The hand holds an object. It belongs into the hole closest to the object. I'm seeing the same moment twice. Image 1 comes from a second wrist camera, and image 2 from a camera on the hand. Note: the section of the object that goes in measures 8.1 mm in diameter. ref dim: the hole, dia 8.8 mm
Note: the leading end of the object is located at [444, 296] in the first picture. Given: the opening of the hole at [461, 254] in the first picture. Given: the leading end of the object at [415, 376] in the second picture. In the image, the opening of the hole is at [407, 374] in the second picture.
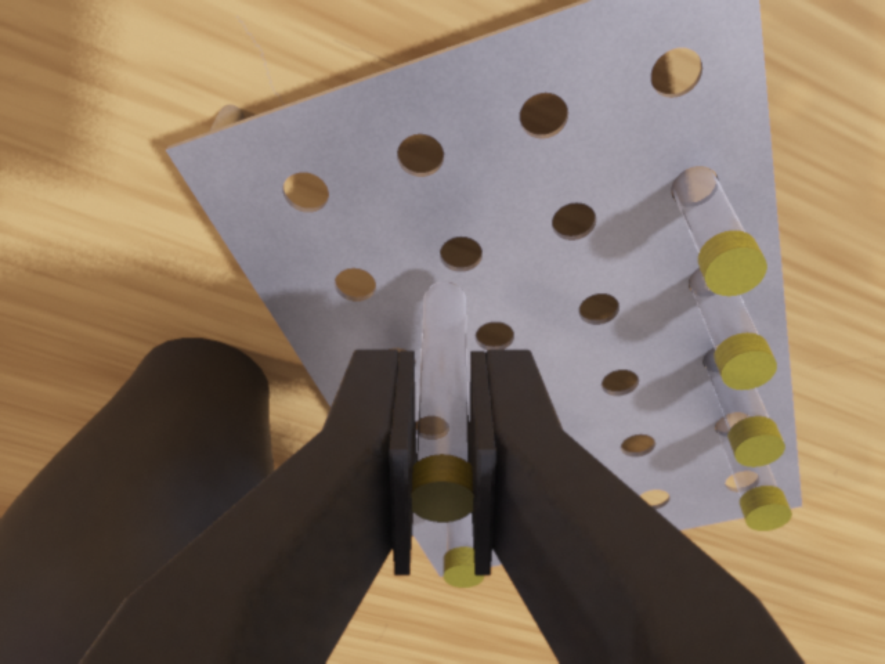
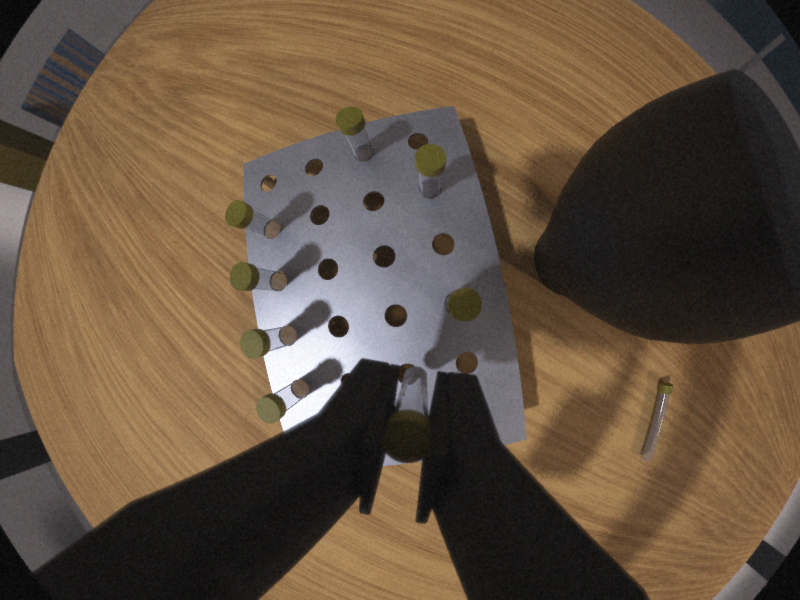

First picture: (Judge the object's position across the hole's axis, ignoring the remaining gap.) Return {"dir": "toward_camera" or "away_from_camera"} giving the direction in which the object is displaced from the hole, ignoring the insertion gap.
{"dir": "away_from_camera"}
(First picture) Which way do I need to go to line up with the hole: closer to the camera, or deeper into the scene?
Closer to the camera.
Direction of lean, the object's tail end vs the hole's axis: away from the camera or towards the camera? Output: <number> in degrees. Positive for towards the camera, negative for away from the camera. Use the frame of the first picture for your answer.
0
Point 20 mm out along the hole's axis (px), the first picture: [462, 317]
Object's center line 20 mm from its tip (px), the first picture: [443, 367]
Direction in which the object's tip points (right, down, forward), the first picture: [0.01, -0.65, 0.76]
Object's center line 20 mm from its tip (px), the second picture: [413, 395]
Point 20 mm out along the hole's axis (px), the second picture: [403, 389]
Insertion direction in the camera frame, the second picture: [0.08, 0.03, 1.00]
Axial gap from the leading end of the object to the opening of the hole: 10.7 mm
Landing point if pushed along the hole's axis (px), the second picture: [416, 369]
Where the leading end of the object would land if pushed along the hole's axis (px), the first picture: [444, 264]
